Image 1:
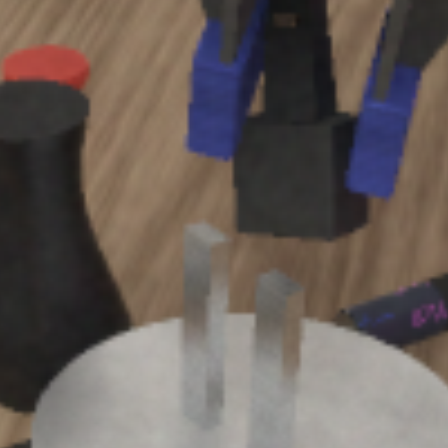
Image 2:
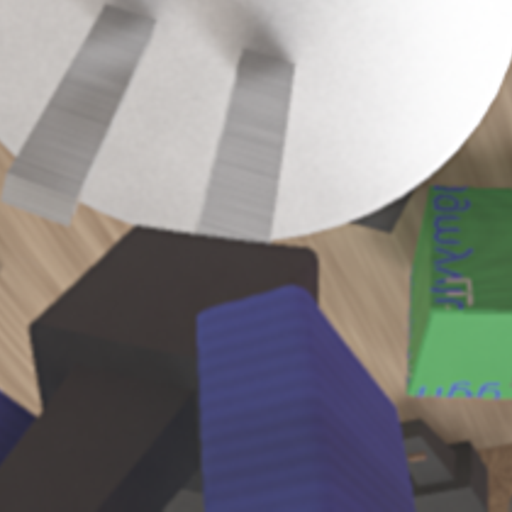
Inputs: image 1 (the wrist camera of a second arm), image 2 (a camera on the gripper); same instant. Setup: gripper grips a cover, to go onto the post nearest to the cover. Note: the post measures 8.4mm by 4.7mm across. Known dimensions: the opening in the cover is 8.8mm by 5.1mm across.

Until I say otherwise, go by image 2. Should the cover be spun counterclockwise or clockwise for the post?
Clockwise
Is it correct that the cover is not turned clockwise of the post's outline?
Yes
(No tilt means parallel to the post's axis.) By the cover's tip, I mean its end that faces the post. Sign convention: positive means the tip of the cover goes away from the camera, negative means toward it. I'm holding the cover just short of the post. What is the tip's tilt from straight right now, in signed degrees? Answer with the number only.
8.9
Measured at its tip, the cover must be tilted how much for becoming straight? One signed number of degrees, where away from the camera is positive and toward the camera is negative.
-8.9°
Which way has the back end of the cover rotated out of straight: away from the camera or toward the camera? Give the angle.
Toward the camera, 8.9°
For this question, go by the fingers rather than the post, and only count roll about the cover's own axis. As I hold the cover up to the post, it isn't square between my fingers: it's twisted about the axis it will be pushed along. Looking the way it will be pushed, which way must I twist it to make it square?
Counterclockwise
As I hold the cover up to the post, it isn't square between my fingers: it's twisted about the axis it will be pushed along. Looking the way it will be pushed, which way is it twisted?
Clockwise
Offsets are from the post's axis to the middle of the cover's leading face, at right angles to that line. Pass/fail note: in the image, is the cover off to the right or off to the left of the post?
Off to the right
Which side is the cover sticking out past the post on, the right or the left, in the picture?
right
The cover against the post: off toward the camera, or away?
toward the camera
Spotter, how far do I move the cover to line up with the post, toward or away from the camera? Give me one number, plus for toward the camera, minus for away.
-4 mm
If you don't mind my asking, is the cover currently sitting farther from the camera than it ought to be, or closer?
closer
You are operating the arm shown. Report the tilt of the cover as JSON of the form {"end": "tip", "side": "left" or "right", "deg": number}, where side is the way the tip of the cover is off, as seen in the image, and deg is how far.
{"end": "tip", "side": "right", "deg": 14.6}
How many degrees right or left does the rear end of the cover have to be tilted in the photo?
14.6° right.
